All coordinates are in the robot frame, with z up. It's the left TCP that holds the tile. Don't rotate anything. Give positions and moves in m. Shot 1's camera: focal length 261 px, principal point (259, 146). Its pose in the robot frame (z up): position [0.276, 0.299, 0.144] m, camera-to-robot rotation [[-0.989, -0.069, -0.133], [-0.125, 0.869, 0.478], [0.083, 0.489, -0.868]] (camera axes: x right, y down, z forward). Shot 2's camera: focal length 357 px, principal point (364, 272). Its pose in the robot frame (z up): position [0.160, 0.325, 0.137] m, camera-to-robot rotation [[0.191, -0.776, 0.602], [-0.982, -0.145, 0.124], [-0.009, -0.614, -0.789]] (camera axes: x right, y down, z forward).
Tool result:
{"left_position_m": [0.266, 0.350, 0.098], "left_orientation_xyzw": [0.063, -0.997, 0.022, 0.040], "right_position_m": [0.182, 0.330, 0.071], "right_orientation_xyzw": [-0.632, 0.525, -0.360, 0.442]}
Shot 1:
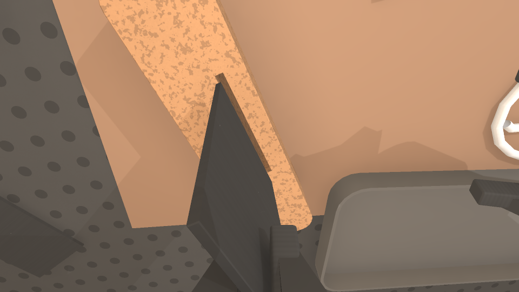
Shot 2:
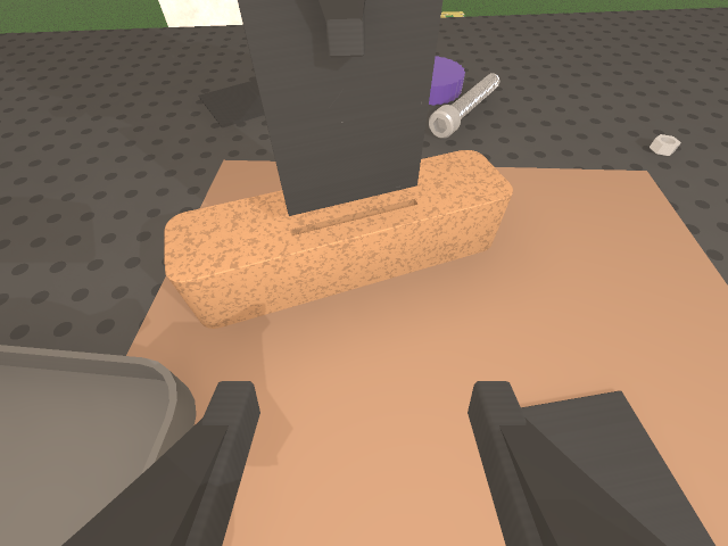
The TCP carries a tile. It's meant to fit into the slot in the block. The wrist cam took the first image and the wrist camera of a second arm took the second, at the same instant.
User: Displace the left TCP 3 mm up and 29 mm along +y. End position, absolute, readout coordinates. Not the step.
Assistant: [0.266, 0.379, 0.101]
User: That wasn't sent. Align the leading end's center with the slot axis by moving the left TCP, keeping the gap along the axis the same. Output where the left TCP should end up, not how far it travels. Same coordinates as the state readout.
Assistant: [0.266, 0.350, 0.098]
